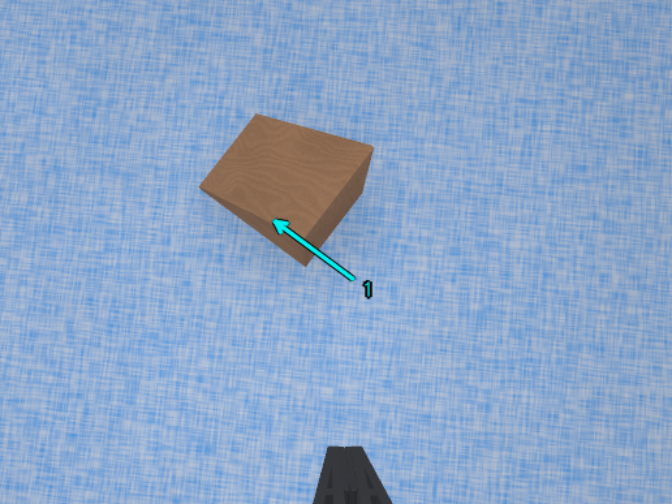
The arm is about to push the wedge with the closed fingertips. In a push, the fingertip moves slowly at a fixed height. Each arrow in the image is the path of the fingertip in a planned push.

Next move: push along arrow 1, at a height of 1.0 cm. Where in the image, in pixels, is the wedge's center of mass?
(295, 189)

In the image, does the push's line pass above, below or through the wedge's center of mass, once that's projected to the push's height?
Below it

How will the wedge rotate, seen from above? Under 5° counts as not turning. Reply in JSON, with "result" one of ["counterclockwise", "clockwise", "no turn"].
{"result": "clockwise"}
